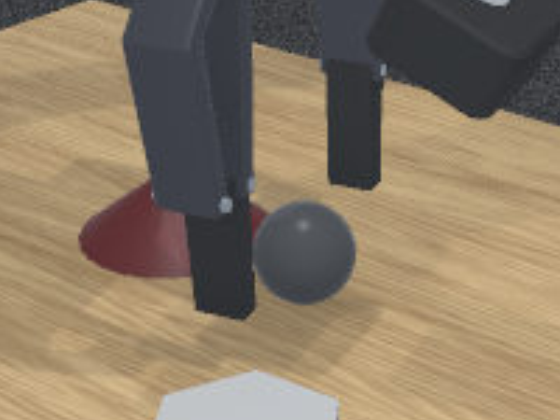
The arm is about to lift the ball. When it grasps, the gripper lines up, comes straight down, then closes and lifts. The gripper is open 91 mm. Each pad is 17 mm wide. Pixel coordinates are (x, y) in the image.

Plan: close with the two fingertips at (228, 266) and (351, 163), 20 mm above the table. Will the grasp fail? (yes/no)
yes
